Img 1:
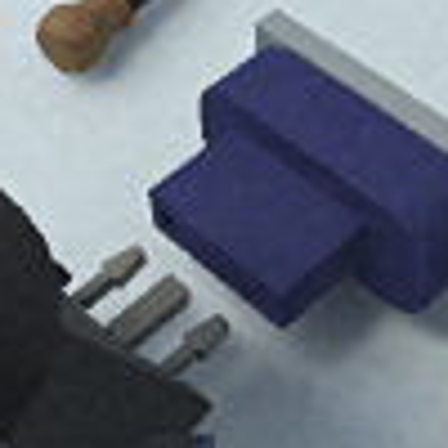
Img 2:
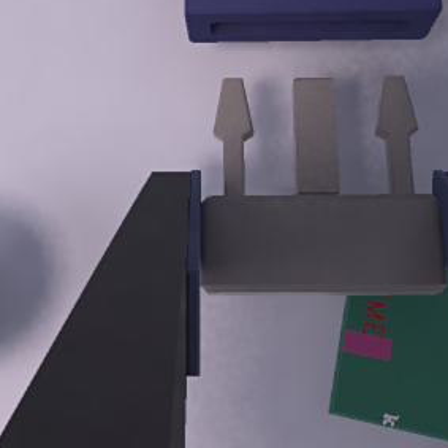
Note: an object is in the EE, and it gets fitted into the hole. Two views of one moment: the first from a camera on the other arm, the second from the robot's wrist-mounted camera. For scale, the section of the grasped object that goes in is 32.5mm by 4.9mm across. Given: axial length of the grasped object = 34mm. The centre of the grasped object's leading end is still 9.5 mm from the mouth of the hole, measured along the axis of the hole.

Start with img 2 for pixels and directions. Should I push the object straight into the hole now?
Yes. It's lined up and straight, so slide it straight in.

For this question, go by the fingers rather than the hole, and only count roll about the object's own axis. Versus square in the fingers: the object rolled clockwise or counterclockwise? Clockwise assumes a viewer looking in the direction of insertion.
Counterclockwise
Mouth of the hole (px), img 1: (213, 260)
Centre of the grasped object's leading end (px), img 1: (181, 286)
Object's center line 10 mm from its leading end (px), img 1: (147, 315)
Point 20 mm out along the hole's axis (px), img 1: (145, 316)
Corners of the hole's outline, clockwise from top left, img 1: (161, 210), (268, 297), (268, 311), (163, 226)
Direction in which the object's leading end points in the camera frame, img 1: [0.69, -0.60, 0.41]
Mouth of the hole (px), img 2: (309, 27)
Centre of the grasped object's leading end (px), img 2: (312, 81)
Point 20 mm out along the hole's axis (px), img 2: (315, 144)
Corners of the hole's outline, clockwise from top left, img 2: (210, 22), (413, 19), (406, 31), (211, 34)
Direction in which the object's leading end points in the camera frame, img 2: [0.00, -0.94, 0.34]
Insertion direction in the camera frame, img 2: [0.00, -0.95, 0.33]
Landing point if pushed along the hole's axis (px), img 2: (309, 27)
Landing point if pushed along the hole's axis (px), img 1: (213, 260)

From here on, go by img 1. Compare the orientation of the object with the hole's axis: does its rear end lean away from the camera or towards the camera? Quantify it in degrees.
0.6° towards

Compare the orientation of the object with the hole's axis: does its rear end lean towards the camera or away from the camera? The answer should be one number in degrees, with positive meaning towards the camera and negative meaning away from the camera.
0.6
